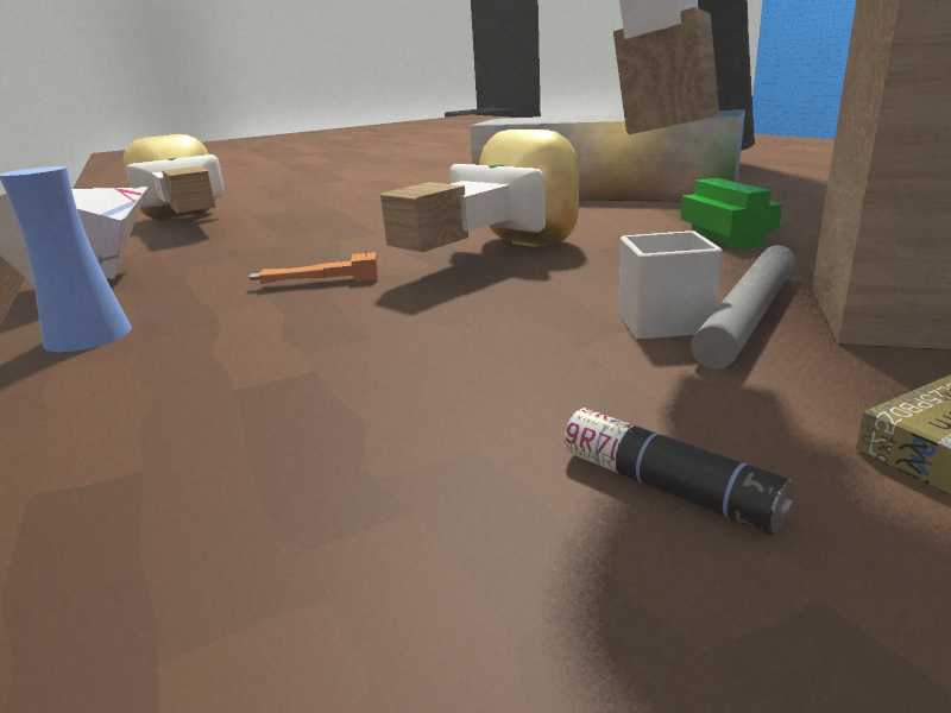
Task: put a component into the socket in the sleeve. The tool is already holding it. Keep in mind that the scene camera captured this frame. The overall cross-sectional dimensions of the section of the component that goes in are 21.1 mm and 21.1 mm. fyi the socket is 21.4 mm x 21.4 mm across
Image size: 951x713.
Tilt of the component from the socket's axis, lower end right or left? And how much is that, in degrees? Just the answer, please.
right, 10°
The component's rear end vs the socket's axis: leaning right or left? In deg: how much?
left, 10°
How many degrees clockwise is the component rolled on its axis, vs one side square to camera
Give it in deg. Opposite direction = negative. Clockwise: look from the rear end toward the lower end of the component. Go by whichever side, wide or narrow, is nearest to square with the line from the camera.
+13
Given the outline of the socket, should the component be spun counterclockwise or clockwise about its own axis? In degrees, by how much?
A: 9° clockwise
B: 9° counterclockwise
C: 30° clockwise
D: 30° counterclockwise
D
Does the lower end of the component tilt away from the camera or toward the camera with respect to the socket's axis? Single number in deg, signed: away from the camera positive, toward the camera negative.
-5
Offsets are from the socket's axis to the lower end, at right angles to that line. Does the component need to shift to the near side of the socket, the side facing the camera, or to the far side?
far
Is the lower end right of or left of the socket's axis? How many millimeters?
left, 0.4 mm
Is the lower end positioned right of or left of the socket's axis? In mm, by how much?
left, 0.4 mm
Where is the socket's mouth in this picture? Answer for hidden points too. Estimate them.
(668, 242)
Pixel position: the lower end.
(673, 124)
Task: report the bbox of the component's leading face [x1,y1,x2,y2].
[629, 115, 717, 134]
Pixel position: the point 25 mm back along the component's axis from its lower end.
(663, 29)
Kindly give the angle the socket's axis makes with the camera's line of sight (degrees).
75°
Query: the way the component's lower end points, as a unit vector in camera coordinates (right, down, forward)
[0.20, 0.94, 0.29]
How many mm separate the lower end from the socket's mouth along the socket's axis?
34.8 mm
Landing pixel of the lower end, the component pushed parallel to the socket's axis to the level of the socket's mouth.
(667, 246)
